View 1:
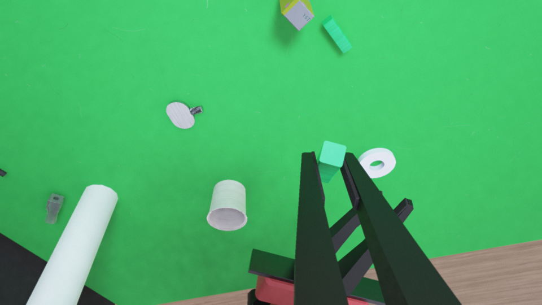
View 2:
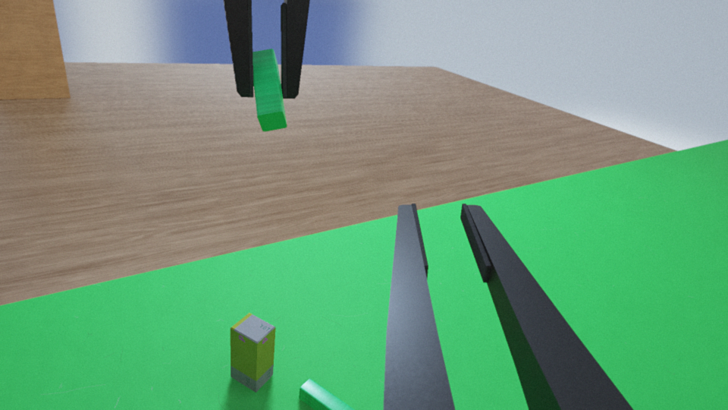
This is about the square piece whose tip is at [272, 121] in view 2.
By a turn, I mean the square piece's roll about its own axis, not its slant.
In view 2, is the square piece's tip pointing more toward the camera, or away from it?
Toward

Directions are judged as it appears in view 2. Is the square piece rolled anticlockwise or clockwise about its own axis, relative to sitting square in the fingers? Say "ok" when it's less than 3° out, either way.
Anticlockwise

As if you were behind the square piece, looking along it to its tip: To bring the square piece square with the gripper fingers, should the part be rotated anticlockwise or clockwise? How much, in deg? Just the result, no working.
Anticlockwise, 16°

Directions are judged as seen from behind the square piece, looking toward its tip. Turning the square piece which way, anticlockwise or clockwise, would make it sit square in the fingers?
Anticlockwise

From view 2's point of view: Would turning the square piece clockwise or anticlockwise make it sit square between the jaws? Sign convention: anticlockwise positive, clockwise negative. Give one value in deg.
-16
